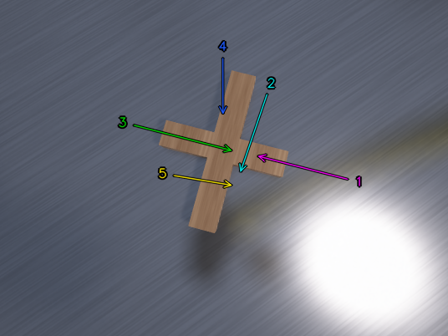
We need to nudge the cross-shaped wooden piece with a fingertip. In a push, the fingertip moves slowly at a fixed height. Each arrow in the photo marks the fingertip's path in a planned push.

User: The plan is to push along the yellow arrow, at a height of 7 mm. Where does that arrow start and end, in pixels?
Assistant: From [173, 175] to [231, 185]

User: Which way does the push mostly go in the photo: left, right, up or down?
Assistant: right

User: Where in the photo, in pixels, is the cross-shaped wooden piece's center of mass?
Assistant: [224, 149]

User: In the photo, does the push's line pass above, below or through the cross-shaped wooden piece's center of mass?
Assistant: Below it

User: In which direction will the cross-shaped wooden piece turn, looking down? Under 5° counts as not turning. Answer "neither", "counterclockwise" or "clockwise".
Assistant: counterclockwise
